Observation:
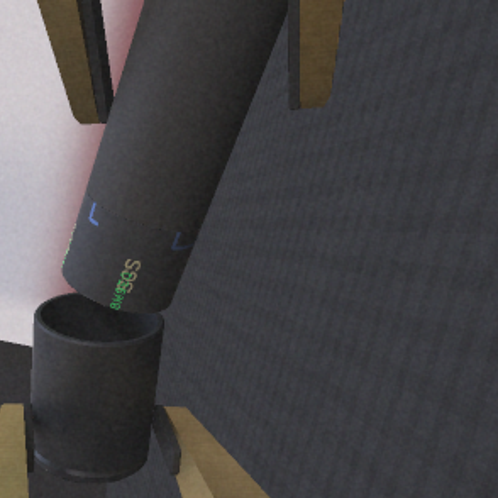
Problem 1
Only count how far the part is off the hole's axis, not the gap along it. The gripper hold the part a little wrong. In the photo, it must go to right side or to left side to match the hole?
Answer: Left side
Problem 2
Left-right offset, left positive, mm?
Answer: -3 mm
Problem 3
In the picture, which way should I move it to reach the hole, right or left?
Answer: left
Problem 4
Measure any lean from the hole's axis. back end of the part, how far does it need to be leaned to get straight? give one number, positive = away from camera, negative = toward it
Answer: +2°
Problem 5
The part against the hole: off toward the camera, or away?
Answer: away
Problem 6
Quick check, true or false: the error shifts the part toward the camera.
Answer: False
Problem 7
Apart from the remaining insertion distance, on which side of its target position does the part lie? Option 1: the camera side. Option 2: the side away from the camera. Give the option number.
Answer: 2
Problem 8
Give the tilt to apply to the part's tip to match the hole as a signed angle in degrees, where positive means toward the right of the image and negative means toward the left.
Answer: +13°
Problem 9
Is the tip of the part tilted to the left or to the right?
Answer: The tip is tilted to the left.
